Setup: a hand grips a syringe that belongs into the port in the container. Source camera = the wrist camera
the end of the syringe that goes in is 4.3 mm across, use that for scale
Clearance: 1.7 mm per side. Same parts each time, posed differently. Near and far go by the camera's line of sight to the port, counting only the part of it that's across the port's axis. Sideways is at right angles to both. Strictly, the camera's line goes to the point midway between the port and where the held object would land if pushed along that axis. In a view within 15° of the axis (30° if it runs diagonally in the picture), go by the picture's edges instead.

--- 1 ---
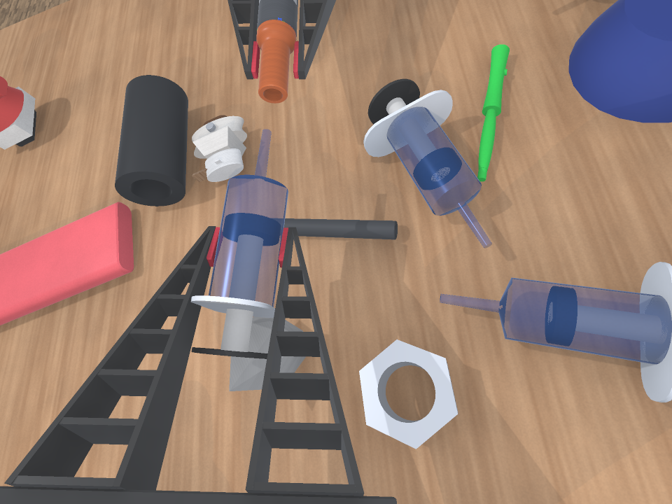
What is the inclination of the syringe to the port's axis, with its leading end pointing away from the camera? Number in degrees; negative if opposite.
-1
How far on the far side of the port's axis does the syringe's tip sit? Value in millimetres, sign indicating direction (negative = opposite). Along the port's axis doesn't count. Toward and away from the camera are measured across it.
0
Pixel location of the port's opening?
(272, 94)
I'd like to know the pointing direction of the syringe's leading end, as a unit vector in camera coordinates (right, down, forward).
[0.09, -0.96, 0.26]

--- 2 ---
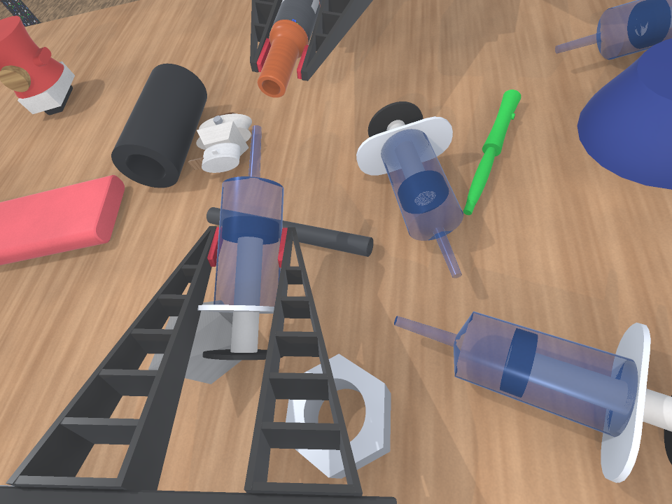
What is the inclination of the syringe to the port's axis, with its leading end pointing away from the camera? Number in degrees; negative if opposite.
-7
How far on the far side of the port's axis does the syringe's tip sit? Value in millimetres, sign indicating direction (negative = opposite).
-1
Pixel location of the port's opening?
(271, 87)
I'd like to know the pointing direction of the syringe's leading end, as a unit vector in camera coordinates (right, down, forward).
[0.02, -0.98, 0.19]

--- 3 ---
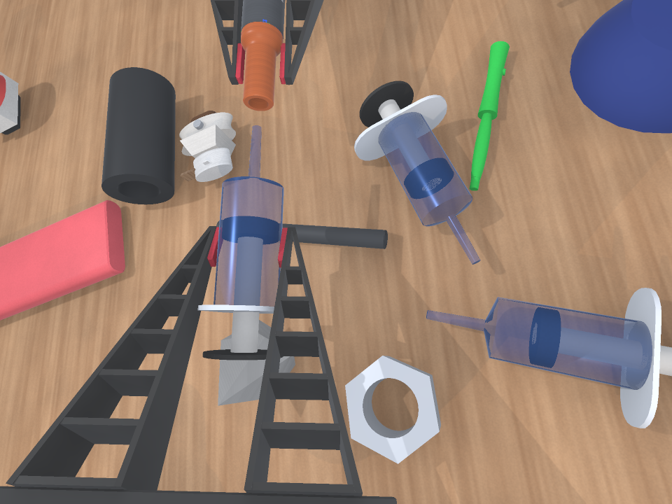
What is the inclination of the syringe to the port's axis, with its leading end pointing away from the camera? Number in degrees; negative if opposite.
0
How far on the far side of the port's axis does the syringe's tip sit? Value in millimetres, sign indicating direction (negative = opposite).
0
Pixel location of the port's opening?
(258, 103)
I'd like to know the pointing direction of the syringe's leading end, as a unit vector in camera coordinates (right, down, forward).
[0.02, -0.98, 0.19]

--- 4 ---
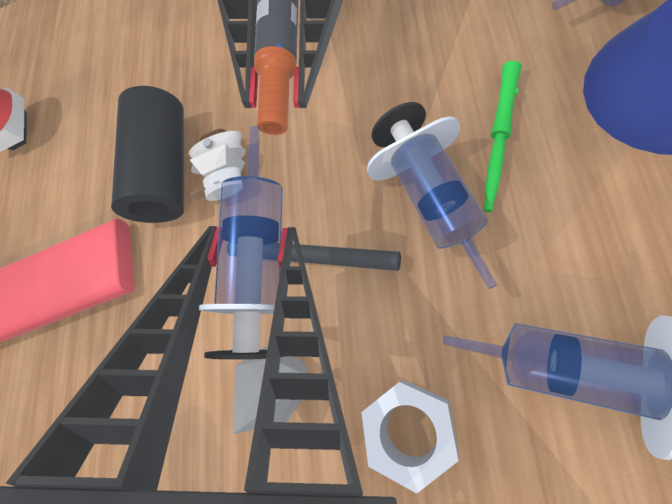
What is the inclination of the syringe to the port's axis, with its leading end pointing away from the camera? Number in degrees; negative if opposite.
1
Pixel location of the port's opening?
(272, 128)
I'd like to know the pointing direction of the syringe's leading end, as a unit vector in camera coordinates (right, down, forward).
[0.00, -0.98, 0.20]

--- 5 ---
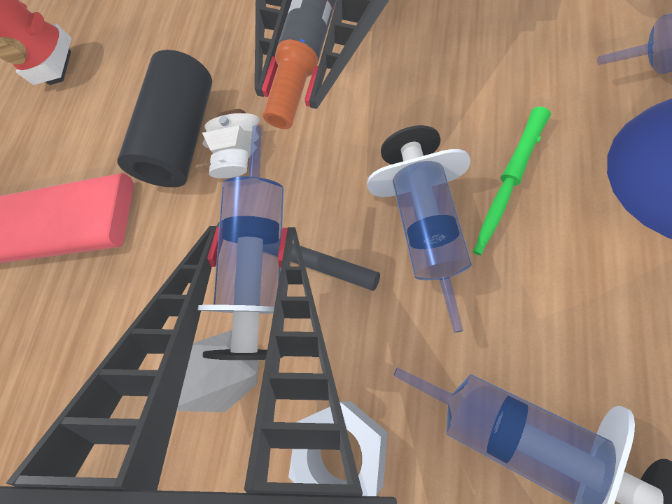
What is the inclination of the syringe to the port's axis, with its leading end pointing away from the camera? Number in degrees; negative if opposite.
4
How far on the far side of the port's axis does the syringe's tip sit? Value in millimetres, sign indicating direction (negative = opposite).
3
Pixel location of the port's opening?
(277, 121)
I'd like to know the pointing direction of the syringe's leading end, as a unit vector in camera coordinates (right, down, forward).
[0.02, -0.98, 0.19]

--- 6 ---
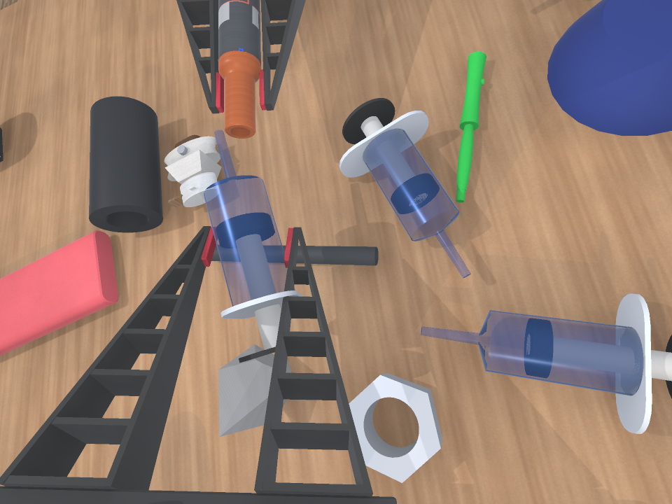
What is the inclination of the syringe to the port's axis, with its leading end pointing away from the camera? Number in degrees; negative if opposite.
4
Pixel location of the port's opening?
(240, 132)
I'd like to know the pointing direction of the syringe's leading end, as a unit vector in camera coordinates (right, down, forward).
[-0.30, -0.94, 0.19]

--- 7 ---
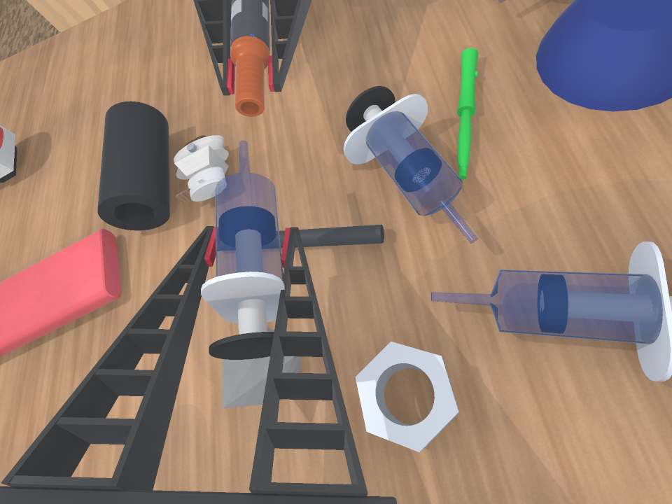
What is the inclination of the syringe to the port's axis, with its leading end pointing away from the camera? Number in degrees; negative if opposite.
9
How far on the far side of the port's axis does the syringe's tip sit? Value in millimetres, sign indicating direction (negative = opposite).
6
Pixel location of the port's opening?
(249, 108)
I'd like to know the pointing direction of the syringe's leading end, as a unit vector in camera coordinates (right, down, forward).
[-0.14, -0.88, 0.45]

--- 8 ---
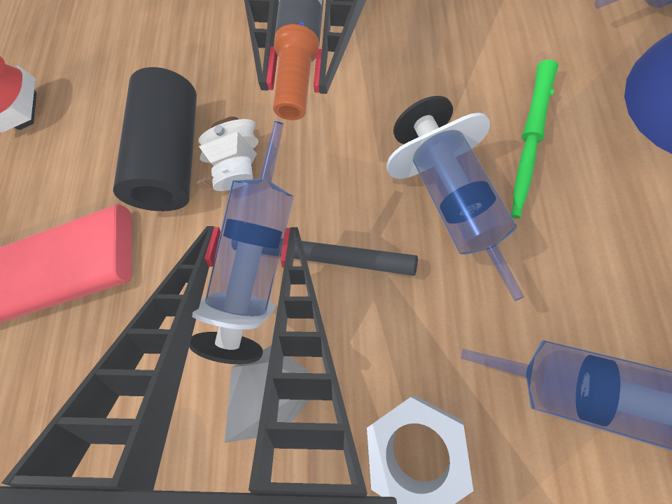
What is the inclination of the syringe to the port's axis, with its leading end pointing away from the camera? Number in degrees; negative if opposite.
-17
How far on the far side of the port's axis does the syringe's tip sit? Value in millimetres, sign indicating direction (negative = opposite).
2
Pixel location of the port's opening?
(289, 112)
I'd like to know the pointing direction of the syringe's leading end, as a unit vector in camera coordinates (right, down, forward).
[0.24, -0.97, -0.06]
